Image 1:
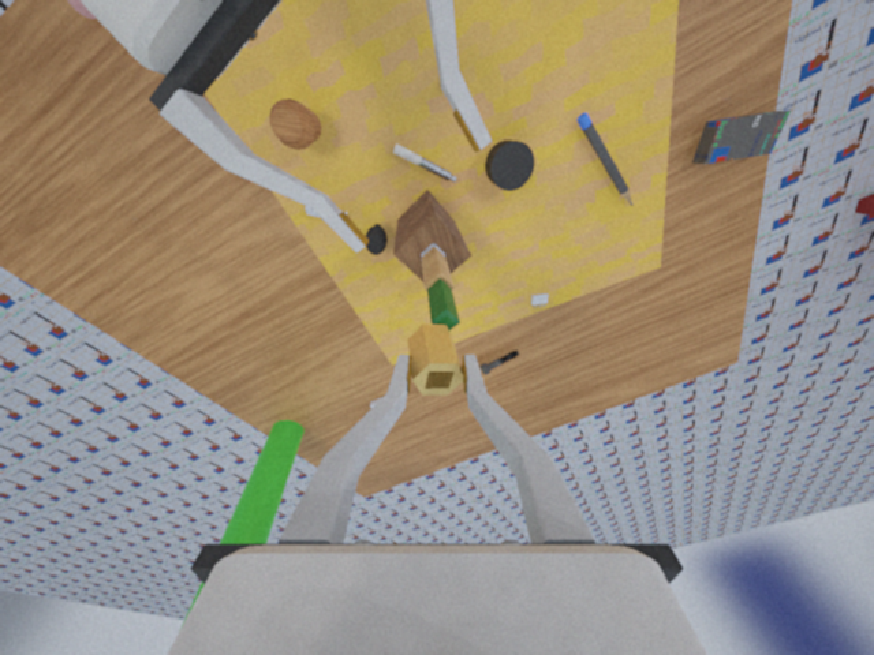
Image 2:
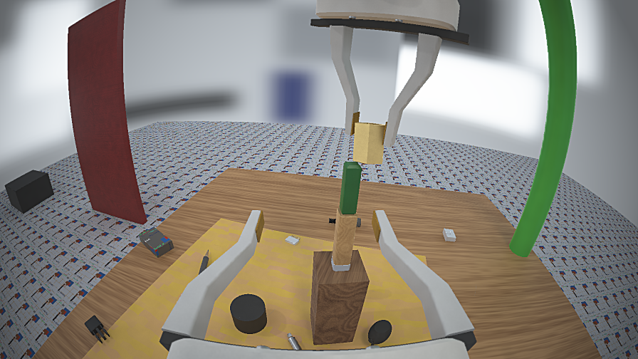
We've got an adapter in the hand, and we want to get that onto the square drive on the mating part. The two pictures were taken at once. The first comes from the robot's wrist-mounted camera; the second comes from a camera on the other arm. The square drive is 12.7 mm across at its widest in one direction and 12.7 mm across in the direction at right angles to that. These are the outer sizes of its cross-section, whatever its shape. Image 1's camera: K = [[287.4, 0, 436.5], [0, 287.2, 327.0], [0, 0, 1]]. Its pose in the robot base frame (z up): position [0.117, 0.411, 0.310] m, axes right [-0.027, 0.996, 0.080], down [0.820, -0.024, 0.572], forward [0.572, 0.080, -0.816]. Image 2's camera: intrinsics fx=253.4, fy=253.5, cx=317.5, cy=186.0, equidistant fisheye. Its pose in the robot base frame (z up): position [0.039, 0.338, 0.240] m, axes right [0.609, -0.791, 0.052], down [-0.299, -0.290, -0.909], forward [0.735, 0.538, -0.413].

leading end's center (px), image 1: (430, 340)
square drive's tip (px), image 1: (446, 324)
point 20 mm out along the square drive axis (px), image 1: (450, 346)
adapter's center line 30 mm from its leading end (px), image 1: (439, 379)
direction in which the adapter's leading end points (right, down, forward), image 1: [-0.16, -0.63, 0.76]
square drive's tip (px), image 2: (352, 163)
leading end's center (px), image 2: (368, 160)
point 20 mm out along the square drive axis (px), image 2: (355, 139)
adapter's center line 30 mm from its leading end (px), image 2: (370, 123)
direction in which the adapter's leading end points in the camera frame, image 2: [-0.03, 0.95, 0.31]
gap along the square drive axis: 2.3 mm
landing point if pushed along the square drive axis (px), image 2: (367, 163)
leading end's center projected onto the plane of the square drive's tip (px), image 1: (430, 337)
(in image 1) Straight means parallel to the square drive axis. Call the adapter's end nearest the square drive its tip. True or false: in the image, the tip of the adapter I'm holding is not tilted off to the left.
False
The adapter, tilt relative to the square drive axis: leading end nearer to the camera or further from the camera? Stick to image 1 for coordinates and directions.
nearer
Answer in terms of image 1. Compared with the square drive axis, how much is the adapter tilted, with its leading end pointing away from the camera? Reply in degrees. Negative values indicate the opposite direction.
-5
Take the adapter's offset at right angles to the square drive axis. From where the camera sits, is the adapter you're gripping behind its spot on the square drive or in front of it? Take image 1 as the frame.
Behind
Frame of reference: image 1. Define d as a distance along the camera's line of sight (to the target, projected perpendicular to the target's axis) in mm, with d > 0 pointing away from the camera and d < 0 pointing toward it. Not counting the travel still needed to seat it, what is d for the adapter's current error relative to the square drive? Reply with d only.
7.9
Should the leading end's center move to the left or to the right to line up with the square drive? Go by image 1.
right
